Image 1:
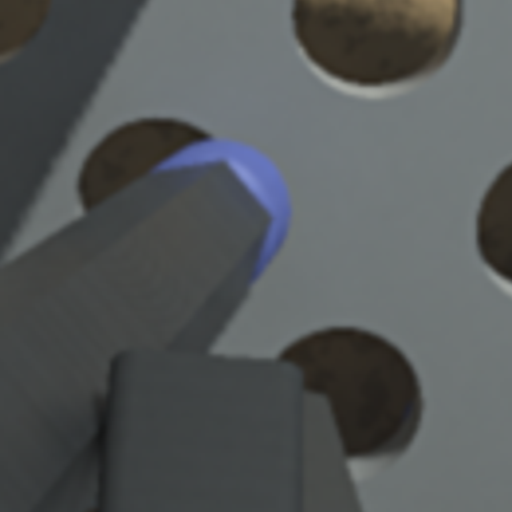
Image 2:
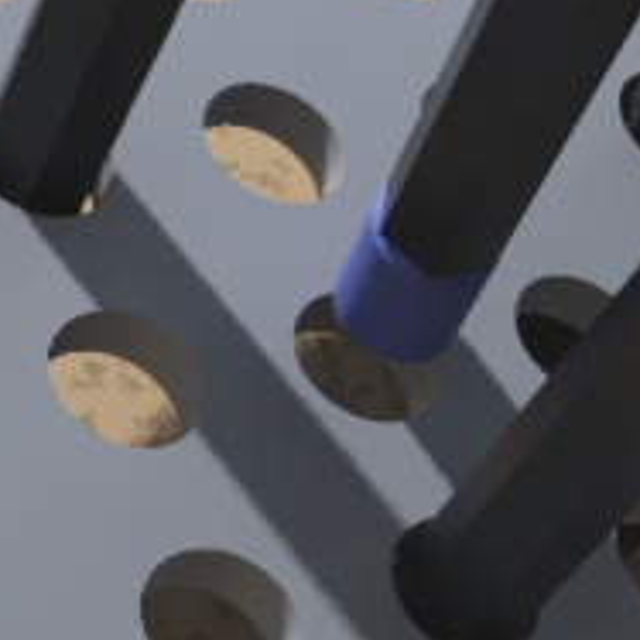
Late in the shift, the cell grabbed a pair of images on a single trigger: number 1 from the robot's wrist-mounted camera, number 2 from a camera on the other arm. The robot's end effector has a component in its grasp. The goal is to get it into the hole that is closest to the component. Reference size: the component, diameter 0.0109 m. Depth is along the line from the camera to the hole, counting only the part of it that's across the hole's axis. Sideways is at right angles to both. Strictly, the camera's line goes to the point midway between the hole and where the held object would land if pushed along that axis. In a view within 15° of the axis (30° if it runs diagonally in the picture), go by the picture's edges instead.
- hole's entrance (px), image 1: (158, 199)
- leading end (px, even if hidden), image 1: (221, 209)
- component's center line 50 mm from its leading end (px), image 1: (106, 317)
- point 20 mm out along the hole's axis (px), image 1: (152, 261)
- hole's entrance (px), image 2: (366, 356)
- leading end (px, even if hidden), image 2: (393, 313)
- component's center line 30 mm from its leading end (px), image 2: (514, 84)
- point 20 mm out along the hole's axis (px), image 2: (474, 201)
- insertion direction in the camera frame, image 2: [-0.35, 0.45, 0.82]
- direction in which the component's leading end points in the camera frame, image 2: [-0.22, 0.38, 0.90]
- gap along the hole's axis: 0.9 mm
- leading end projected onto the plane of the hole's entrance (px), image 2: (388, 319)
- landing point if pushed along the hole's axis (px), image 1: (221, 206)

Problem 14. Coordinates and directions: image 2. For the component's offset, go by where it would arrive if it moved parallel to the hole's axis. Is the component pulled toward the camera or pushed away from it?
pushed

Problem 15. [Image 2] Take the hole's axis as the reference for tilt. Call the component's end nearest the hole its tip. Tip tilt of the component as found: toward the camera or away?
As found, the tip is tilted 9° away from the camera.

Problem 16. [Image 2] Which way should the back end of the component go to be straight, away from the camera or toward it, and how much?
Away from the camera, 9 degrees.
